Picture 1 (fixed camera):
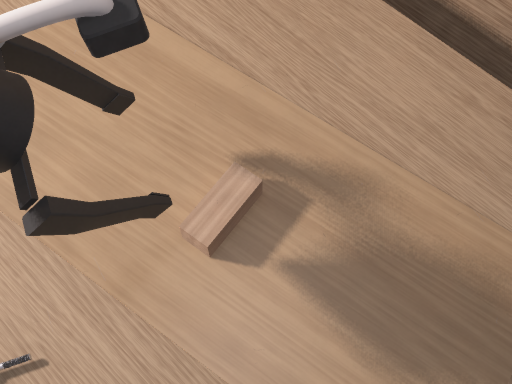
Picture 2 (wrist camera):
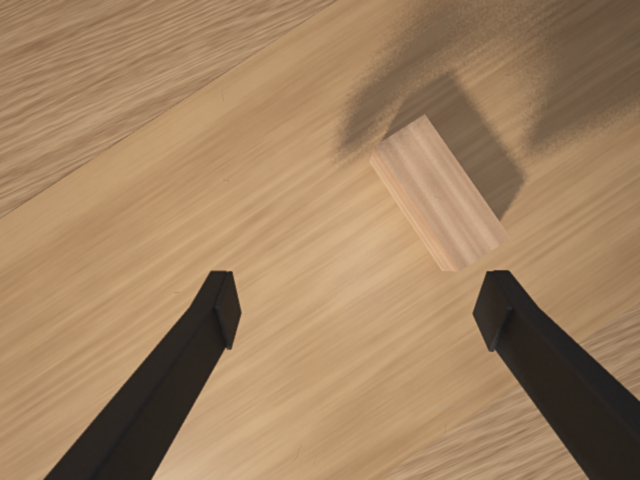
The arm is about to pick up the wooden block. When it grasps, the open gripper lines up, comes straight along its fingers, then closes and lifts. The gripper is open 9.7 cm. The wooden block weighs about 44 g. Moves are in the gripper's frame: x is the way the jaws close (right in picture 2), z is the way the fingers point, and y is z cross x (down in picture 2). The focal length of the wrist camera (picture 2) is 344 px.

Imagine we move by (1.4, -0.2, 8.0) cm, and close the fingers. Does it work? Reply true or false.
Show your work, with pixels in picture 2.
Open fingertips: (290, 194) and (456, 193)
Their height above the table: 1.1 cm
Way in: a finger hits the wooden block at (485, 242).
Answer: false
